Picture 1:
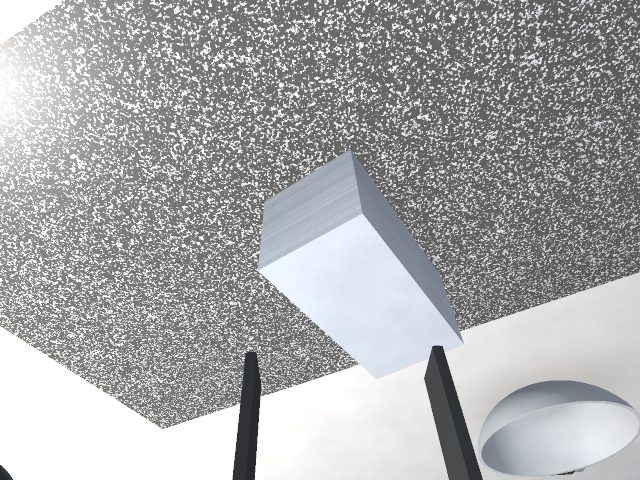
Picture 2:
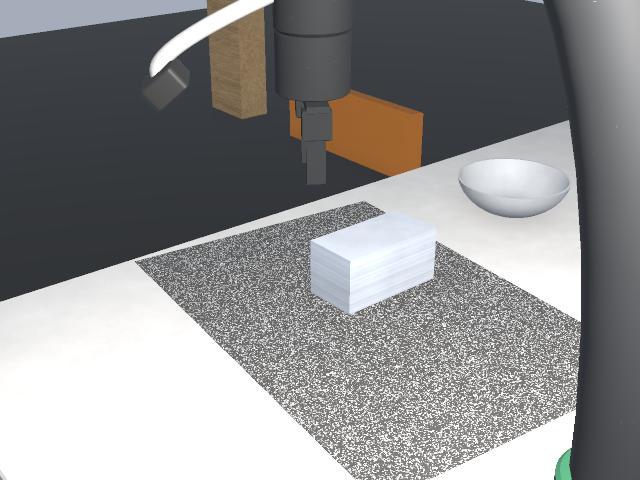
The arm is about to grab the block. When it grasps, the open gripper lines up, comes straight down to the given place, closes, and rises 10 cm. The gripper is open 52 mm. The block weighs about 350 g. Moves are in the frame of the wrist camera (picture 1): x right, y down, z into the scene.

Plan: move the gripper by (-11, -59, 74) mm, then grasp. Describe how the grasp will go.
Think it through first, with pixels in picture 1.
Open fingertips: (256, 197) and (365, 194)
Their height above the table: 37 mm
Way in: a finger hits the block at (375, 233).
Answer: A finger hits the block on the way in.

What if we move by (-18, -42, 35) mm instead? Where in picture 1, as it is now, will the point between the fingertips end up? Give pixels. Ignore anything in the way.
(292, 230)

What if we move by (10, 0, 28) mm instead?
(366, 342)

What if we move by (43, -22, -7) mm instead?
(491, 296)

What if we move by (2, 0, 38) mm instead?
(342, 337)
